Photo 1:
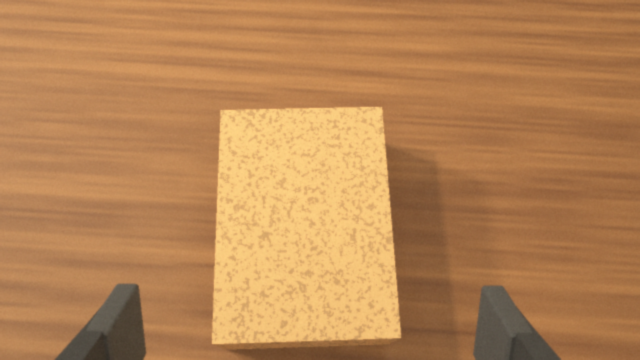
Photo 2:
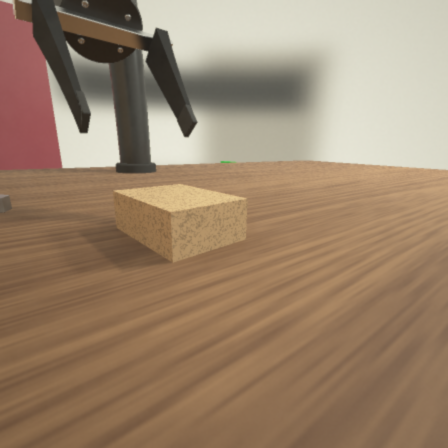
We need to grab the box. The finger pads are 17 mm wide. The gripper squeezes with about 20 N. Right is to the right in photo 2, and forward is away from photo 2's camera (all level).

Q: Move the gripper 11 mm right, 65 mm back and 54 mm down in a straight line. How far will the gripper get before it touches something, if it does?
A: About 64 mm
